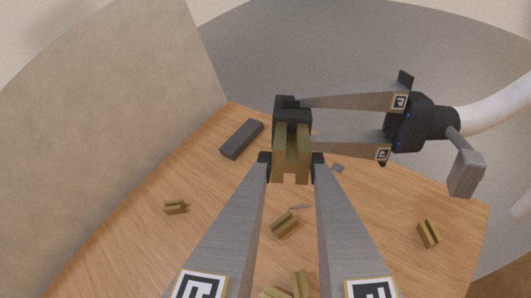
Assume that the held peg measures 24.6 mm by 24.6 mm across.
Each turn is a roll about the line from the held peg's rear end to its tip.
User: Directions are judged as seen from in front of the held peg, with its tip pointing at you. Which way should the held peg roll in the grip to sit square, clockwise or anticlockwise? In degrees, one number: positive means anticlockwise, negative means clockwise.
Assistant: -3.6
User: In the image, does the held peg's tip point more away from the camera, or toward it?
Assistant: Away
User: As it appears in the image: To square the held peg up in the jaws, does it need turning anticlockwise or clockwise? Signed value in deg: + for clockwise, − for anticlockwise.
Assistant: -3.6
